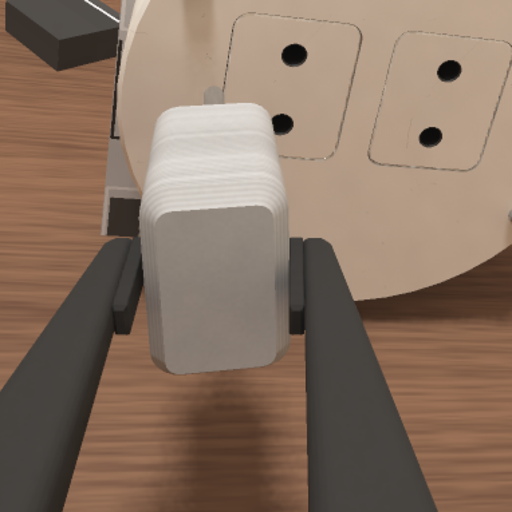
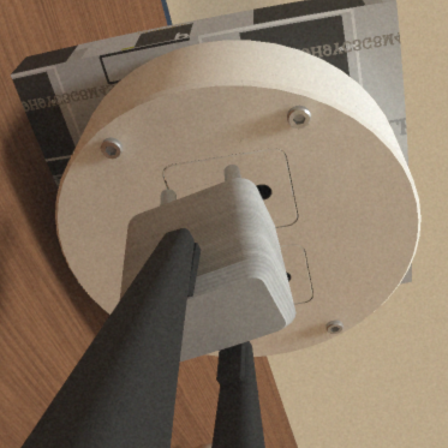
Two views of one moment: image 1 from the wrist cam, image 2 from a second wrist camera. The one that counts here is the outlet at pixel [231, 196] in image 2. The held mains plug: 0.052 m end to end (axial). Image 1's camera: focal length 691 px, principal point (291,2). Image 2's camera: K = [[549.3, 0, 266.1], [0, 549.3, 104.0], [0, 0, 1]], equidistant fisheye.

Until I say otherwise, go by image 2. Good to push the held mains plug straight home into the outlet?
Not yet. Swing the held mains plug's back end 6° to the left and 3° away from the viewer, pivoting on its tip. Twist it 10° clockwise, as seen from its back end. Shift the held mains plug 9.7 mm to the right and 14.6 mm away from the viewer. Then push it straight in.

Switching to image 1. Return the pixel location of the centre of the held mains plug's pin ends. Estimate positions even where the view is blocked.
(215,134)

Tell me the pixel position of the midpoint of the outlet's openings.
(287,90)

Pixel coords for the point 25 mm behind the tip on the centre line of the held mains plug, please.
(216,194)

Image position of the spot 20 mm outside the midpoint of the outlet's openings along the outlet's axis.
(298,137)

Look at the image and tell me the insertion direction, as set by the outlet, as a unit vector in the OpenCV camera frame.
[-0.12, -0.38, 0.92]

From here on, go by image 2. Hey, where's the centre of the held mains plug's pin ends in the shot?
(199,182)

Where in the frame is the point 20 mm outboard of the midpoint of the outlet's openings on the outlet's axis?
(229,240)

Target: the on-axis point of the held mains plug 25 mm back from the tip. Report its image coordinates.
(203,240)

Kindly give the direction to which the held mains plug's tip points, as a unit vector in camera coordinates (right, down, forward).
[-0.13, -0.42, 0.90]

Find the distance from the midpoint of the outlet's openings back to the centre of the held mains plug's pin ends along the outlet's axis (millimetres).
13.9

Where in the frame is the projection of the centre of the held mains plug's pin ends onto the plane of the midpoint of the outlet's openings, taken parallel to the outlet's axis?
(203,154)

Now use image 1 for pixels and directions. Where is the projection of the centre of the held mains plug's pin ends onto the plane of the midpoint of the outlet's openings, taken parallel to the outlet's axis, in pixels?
(214,102)

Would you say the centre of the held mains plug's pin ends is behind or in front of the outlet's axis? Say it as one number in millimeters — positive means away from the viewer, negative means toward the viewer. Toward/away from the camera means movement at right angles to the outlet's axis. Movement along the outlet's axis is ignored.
0.4

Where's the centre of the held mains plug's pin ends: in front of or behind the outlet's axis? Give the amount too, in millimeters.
0.4 mm behind
